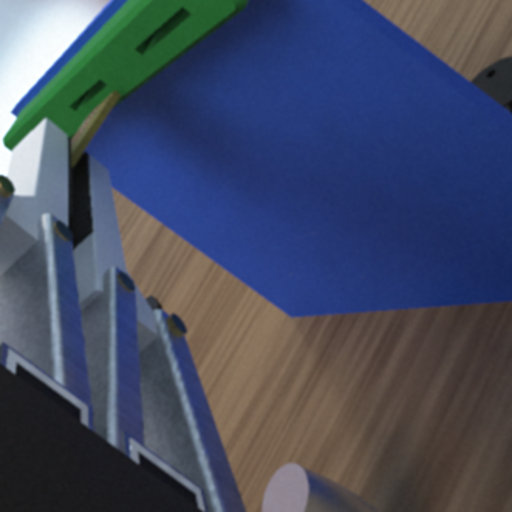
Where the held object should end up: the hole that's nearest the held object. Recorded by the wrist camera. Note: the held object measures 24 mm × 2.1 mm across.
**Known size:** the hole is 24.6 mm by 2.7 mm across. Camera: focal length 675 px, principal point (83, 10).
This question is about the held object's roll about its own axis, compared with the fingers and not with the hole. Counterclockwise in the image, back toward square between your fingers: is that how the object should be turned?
No
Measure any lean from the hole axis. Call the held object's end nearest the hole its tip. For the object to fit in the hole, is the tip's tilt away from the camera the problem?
No
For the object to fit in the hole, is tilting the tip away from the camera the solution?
Yes
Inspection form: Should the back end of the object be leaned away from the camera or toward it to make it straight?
The back end should be leaned 3° toward the camera.
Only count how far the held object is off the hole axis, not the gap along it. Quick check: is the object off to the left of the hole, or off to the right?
It's off to the right.
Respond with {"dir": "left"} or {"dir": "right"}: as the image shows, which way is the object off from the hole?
{"dir": "right"}
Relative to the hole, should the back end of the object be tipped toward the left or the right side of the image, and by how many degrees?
Toward the right side, 3 degrees
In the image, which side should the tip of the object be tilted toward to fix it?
Left
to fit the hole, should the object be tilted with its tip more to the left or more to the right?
left
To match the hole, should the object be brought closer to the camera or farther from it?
Farther
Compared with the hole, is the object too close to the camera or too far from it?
Too close
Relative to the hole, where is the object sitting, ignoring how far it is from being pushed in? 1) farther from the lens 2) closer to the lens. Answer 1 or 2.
2
